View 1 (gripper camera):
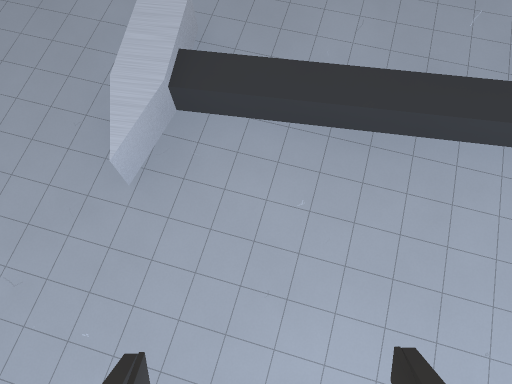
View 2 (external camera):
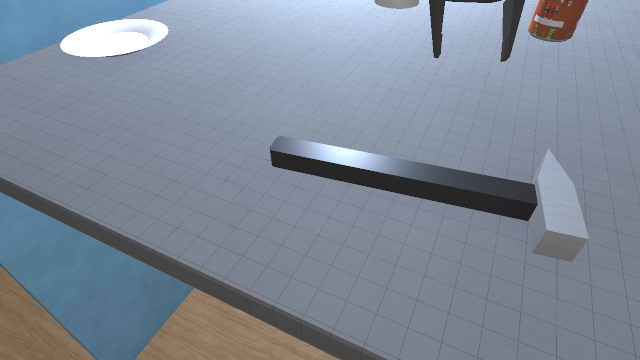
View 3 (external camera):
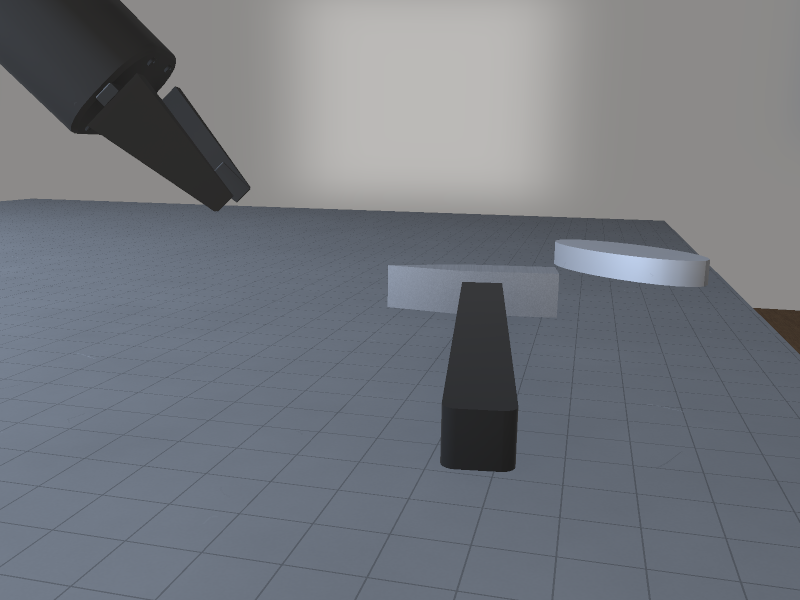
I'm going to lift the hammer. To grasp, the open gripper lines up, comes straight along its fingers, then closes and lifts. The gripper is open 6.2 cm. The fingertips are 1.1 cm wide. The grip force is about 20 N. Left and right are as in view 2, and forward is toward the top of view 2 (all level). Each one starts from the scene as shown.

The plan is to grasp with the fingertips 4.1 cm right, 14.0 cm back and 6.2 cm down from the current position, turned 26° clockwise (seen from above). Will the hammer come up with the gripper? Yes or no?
Yes

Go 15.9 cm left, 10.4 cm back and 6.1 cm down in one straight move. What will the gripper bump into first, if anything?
The hammer
